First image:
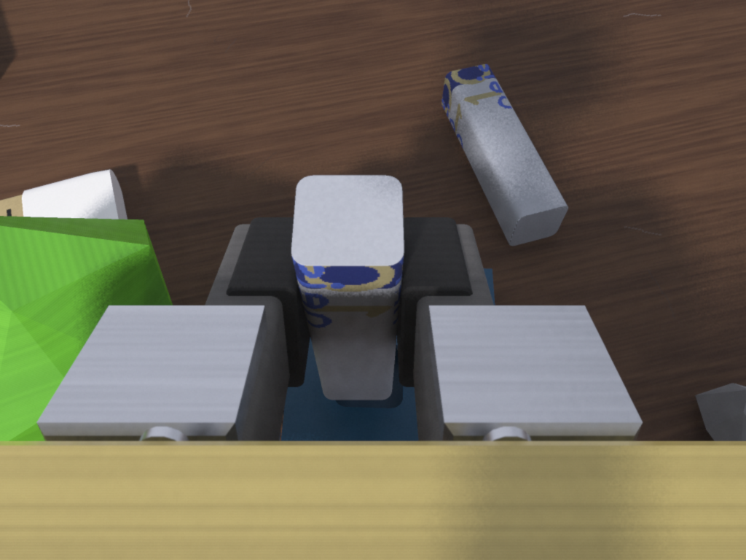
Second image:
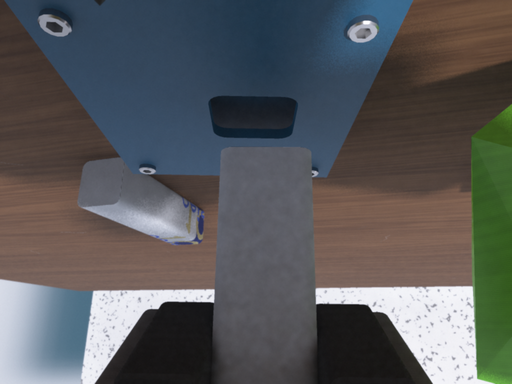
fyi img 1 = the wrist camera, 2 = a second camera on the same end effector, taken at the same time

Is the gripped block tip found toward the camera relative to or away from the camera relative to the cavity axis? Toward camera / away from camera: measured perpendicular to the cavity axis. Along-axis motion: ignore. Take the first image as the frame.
toward

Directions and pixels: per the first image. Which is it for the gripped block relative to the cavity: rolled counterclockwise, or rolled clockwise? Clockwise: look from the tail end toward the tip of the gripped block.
counterclockwise

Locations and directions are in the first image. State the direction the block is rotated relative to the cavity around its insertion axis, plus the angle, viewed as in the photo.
counterclockwise, 2°
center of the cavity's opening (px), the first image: [369, 374]
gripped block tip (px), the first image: [357, 367]
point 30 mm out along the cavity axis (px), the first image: [368, 326]
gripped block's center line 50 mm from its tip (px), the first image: [351, 261]
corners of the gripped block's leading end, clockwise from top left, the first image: [325, 335], [391, 335], [392, 400], [322, 400]
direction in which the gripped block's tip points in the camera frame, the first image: [0.00, 0.48, 0.87]
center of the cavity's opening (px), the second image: [253, 119]
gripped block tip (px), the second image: [265, 164]
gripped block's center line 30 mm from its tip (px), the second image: [264, 325]
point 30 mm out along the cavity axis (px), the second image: [250, 261]
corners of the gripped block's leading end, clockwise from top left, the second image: [219, 146], [312, 146], [304, 179], [227, 179]
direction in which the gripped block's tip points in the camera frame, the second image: [0.01, -0.95, 0.33]
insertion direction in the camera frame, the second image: [0.01, -0.95, 0.33]
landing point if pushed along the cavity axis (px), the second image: [266, 114]
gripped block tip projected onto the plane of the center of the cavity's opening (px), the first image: [358, 382]
